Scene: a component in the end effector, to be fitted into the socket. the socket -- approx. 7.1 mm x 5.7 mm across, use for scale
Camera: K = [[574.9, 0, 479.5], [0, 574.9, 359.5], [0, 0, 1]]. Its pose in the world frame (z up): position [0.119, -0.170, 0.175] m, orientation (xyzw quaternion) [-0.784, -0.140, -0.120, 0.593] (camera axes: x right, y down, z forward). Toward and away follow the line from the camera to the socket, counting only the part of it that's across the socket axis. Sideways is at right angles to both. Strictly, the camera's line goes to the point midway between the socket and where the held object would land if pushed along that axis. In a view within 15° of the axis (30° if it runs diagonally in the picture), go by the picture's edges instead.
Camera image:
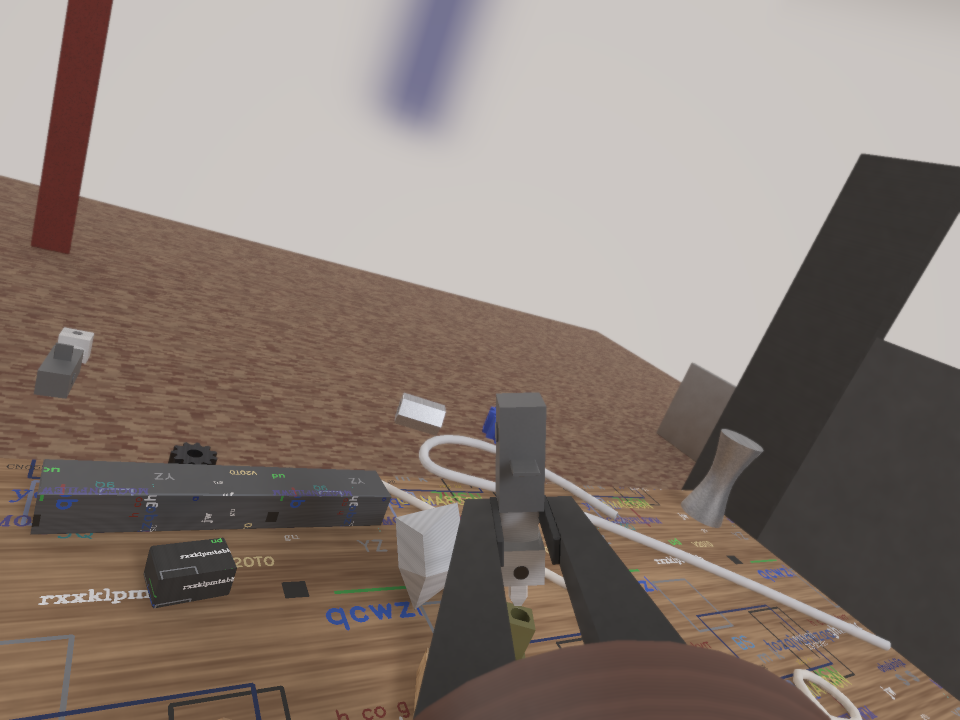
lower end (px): (517, 604)
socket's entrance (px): (520, 615)
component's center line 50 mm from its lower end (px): (519, 467)
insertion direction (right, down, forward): [-0.35, 0.90, 0.27]
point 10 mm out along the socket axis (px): (531, 592)
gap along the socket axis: 5.2 mm
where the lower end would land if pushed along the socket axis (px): (512, 616)
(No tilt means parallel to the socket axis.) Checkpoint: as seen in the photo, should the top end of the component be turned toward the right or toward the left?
right
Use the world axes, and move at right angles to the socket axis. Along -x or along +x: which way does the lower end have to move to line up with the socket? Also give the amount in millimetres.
+x, 3.0 mm
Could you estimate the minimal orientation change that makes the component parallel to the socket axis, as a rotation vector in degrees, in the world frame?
[0, 21, 0]
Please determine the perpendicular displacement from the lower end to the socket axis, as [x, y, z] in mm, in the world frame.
[3.0, 2.0, 0.0]
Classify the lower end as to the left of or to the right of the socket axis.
left
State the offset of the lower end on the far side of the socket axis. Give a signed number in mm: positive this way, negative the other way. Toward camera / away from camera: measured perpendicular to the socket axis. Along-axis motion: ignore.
-2.7
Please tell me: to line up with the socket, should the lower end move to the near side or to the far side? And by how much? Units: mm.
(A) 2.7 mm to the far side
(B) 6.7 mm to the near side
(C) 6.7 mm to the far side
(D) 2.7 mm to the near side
A
